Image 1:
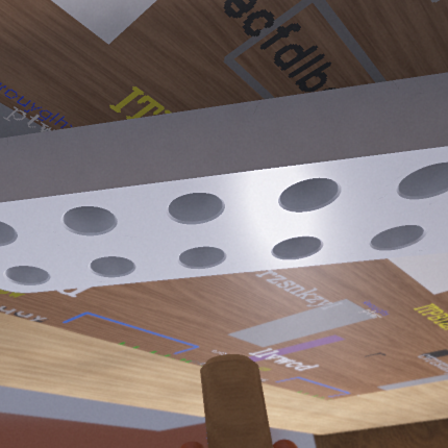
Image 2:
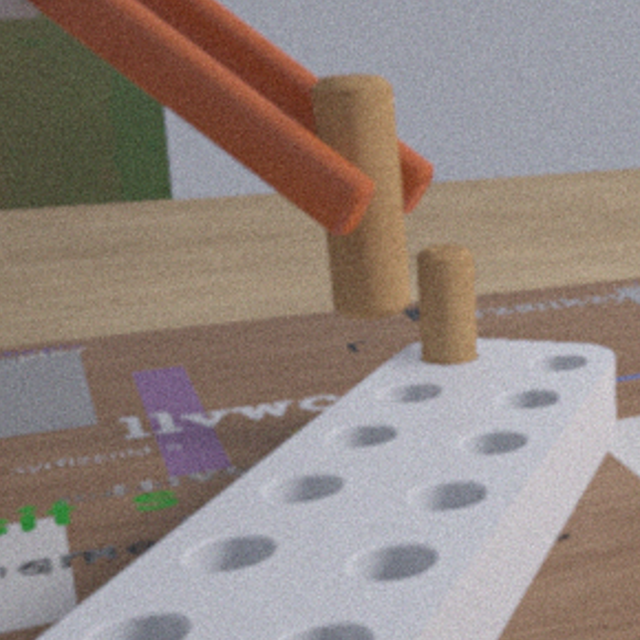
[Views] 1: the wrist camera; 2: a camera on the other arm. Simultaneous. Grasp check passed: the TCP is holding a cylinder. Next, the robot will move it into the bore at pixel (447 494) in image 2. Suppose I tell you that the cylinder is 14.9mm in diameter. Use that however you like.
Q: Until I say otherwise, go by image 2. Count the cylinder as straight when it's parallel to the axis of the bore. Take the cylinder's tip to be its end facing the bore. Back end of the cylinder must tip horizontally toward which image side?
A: Right

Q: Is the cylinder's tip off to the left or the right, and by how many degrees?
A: The right, 2°

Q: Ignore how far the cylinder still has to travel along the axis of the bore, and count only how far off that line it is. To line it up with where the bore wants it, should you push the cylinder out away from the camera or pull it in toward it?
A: Pull in

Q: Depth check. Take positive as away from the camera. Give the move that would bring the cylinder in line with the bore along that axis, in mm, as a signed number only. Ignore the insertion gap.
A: -8.8

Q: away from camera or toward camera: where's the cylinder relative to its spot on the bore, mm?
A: away from camera, 8.8 mm

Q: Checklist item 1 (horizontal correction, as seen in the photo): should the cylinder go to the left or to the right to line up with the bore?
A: Right
